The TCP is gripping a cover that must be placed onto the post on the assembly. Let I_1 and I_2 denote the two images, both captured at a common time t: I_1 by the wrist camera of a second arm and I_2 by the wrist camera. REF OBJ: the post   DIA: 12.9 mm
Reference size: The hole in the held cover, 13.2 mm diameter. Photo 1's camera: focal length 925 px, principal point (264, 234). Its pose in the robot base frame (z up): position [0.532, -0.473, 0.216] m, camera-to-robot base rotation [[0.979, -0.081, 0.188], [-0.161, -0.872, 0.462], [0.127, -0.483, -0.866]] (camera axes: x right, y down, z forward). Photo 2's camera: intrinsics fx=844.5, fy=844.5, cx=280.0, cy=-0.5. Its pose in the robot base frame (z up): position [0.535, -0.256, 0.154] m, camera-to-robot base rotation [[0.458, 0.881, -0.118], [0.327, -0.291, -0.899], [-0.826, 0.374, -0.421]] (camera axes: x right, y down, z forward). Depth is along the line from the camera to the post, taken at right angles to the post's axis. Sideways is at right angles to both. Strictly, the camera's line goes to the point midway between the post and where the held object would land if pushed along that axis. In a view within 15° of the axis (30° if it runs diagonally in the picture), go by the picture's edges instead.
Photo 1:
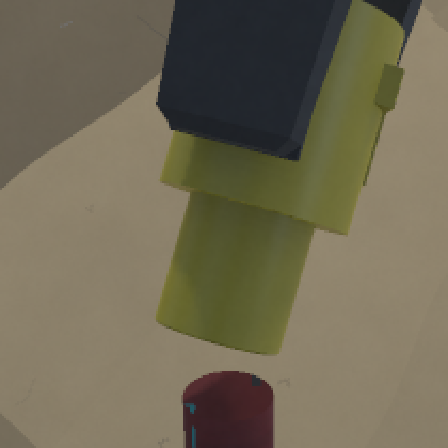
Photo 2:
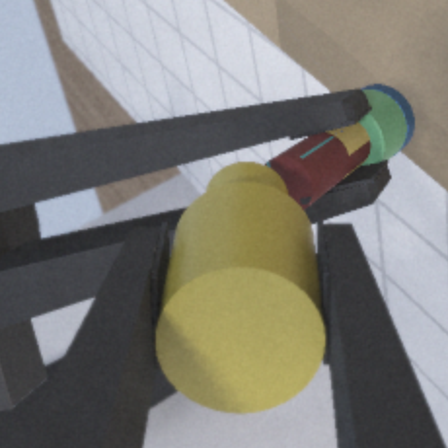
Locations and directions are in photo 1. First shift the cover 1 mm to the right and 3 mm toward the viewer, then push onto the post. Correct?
No. That move goes the wrong way. Swing the cover's rear end 17° to the left and 23° toward the viewer, pivoting on its leading end. Shift the cover 1 mm to the right and 3 mm away from the viewer. Then slide it straight on.
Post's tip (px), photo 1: (228, 395)
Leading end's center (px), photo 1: (216, 337)
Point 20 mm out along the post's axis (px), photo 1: (225, 267)
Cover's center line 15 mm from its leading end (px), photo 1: (247, 229)
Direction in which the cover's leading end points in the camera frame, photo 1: [-0.27, 0.96, -0.01]
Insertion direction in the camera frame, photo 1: [0.00, 0.92, 0.40]
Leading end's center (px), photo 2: (246, 199)
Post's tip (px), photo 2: (285, 185)
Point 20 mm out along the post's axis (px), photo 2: (240, 217)
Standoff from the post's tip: 11 mm
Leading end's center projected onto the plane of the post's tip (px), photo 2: (271, 182)
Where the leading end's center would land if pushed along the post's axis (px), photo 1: (218, 408)

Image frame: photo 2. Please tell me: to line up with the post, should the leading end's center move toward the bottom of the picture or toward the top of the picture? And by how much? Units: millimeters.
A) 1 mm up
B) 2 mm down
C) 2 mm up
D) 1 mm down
B

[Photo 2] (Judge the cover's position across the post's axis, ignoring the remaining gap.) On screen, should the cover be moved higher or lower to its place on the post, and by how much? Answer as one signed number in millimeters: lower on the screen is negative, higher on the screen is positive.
-2 mm

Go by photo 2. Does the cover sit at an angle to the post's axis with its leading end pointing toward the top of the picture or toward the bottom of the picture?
Up

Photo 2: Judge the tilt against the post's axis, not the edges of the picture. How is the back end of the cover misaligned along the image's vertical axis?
Tilted down
